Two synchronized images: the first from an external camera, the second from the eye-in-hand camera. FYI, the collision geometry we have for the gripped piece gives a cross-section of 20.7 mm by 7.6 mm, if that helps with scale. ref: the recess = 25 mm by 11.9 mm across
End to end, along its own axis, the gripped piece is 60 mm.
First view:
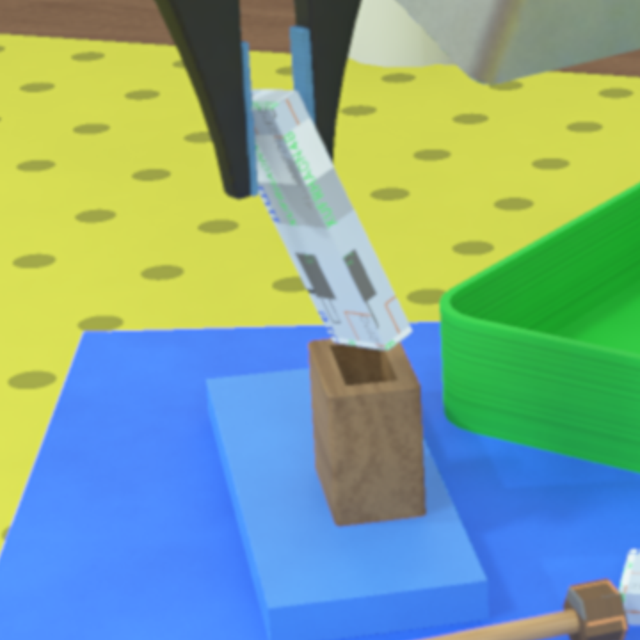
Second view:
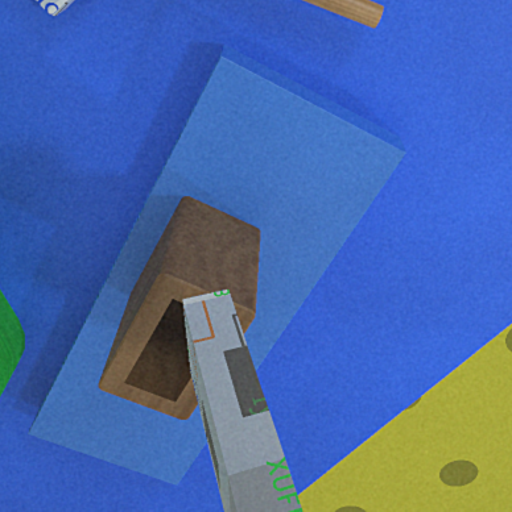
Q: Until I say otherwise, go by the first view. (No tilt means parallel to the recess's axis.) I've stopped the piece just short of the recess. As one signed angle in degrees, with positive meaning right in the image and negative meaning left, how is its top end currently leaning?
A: -21°

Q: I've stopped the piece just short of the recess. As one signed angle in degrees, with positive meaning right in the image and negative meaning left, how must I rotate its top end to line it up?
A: 21°

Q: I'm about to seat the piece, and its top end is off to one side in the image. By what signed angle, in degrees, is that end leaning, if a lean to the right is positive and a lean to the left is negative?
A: -21°

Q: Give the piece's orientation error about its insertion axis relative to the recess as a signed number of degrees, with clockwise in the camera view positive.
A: -29°

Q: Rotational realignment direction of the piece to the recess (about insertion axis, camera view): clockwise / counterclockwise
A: clockwise

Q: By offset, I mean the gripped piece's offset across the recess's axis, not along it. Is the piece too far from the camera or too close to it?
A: Too close to the camera, by 19.0 mm.

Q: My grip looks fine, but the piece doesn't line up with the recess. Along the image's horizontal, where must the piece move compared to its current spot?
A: To the left of it.

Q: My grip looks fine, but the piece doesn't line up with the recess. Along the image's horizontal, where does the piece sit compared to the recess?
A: To the right of it.
